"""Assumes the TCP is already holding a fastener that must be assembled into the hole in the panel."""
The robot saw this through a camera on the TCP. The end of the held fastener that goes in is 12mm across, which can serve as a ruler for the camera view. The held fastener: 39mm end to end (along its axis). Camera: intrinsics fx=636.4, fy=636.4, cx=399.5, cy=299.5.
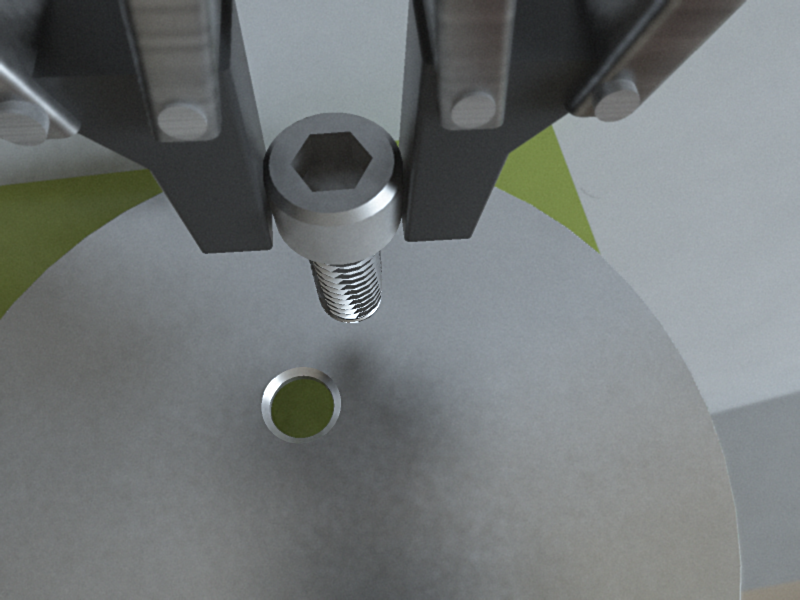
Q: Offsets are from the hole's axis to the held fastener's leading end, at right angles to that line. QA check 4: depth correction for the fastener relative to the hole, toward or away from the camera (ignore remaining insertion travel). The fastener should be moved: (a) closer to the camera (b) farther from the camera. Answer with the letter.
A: a

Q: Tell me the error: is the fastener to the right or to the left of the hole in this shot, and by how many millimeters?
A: To the right, 12 millimeters

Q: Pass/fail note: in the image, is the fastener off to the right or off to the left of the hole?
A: Off to the right

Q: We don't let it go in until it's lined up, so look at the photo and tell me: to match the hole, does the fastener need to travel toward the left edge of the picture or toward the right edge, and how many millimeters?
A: Toward the left edge, 12 mm

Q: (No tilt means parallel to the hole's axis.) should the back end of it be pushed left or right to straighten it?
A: right

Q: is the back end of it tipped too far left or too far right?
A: left

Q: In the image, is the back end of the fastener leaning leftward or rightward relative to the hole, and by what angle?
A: Leftward, 3°
